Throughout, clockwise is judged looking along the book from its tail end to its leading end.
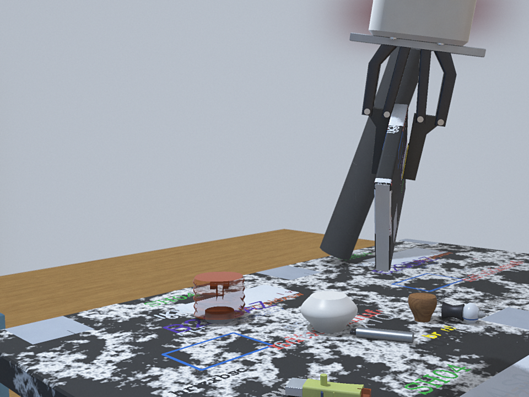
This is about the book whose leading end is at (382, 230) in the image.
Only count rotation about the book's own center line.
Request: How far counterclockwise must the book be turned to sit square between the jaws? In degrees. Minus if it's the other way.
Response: 7
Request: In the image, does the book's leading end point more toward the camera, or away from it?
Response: toward
